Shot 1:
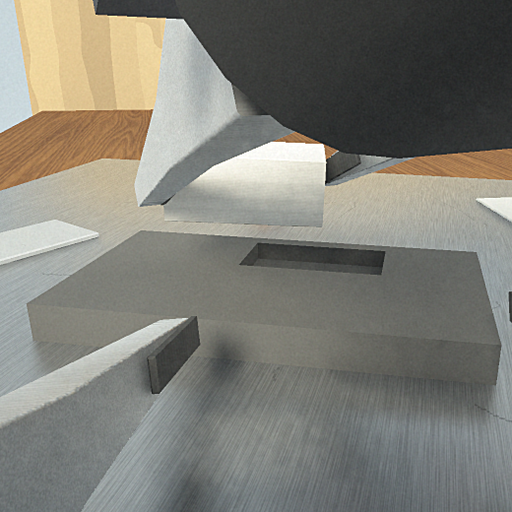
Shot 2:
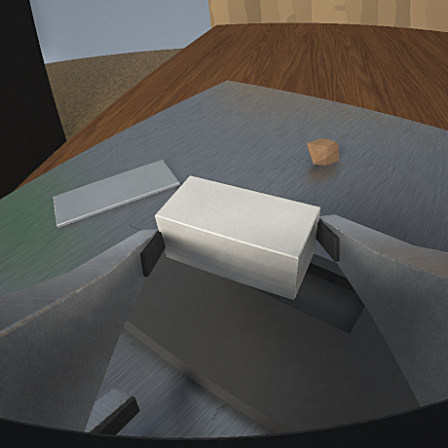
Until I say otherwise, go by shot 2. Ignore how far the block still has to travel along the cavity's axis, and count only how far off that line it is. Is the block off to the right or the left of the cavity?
It's off to the left.

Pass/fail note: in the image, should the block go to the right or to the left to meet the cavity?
To the right

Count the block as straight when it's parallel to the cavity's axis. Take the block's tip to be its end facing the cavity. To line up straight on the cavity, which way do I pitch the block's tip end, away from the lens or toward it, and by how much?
Toward the lens, 4°

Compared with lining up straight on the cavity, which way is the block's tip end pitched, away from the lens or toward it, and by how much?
Away from the lens, 4°

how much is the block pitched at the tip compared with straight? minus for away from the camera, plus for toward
-4°

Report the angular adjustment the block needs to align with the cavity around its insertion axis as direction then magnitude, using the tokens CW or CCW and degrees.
CW 11

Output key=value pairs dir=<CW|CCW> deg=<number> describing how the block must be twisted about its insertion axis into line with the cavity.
dir=CW deg=11

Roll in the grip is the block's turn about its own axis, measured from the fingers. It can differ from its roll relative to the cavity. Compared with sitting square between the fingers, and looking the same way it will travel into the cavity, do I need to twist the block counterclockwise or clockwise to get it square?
counterclockwise

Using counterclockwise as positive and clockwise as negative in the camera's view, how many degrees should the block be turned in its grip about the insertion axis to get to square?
+28°
